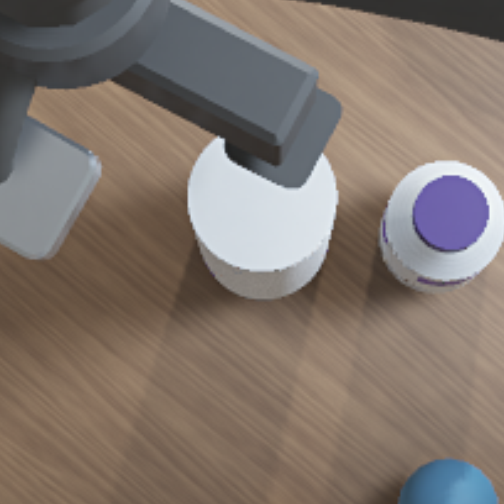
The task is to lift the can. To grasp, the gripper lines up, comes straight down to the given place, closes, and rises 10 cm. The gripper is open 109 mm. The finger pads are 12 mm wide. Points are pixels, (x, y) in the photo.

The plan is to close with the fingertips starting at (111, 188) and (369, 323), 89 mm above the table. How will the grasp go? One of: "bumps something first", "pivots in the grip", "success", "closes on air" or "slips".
success
